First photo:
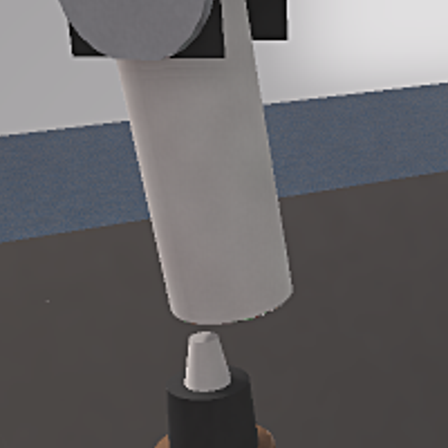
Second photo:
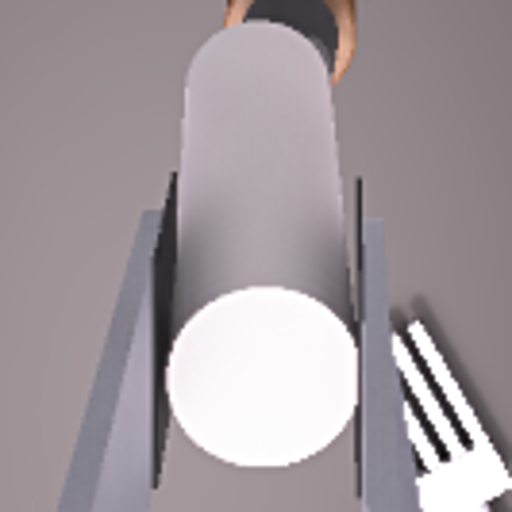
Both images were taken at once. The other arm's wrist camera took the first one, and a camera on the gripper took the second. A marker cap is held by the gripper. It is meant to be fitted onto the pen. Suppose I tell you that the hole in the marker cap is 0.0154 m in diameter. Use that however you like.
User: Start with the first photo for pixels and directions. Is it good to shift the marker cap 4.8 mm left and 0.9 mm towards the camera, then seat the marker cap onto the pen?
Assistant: Not yet. Swing the marker cap's tail end 6 degrees right, pivoting on its leading end. Then make that move, and guide it straight on.
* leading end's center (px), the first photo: (232, 299)
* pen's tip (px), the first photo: (203, 337)
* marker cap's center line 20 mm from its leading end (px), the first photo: (207, 171)
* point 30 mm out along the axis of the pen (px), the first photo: (184, 139)
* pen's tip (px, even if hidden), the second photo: (283, 97)
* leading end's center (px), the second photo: (257, 88)
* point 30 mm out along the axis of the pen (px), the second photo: (272, 223)
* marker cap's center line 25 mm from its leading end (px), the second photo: (260, 207)
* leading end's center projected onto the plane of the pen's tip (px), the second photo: (260, 69)
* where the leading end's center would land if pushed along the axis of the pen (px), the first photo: (234, 332)
